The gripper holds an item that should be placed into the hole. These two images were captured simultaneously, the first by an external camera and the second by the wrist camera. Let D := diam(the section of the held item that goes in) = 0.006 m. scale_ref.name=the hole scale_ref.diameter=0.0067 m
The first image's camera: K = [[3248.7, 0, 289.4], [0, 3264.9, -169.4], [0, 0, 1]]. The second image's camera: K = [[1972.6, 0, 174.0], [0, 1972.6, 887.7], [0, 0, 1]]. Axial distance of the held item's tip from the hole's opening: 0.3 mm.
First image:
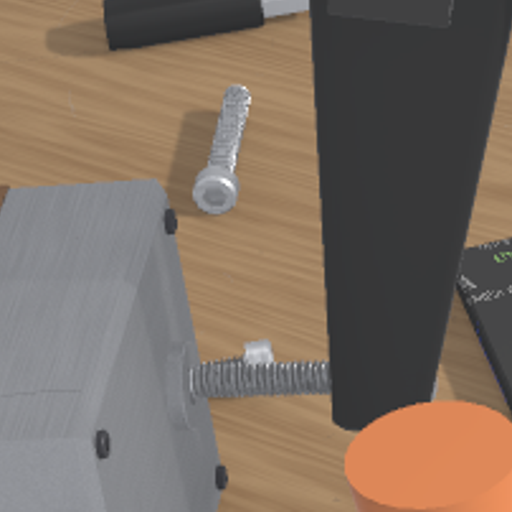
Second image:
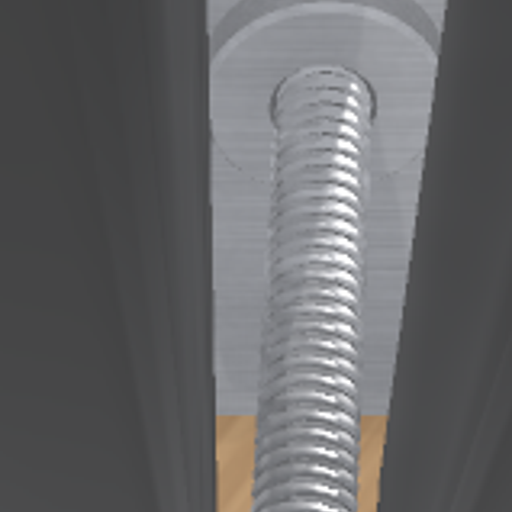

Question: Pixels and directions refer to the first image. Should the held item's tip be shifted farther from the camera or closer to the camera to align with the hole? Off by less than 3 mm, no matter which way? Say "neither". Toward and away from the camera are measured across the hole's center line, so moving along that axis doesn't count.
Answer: neither
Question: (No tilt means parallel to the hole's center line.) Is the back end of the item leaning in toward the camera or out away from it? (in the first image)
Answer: toward
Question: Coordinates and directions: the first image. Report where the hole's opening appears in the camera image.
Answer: (192, 385)
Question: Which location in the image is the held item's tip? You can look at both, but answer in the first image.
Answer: (192, 381)
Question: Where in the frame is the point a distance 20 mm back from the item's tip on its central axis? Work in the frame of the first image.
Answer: (306, 377)
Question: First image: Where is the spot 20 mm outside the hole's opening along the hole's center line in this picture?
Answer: (306, 379)
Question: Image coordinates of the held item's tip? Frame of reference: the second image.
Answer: (323, 99)
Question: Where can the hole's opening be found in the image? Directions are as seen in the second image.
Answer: (323, 107)
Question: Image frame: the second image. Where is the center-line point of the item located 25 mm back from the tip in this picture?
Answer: (308, 428)
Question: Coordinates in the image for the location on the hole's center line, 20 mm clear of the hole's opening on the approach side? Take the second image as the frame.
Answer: (324, 364)
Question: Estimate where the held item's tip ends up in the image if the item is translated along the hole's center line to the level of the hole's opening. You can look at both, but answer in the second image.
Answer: (323, 96)
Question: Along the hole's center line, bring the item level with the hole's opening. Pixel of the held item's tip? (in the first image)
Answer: (191, 381)
